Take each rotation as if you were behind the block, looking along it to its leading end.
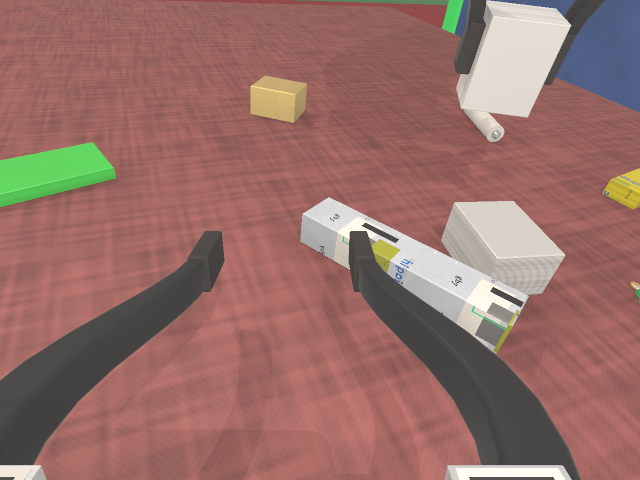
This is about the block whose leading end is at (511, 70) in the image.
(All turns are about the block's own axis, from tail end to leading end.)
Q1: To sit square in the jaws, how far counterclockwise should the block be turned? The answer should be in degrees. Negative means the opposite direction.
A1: 0
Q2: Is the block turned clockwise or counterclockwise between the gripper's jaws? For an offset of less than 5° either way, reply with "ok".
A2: ok
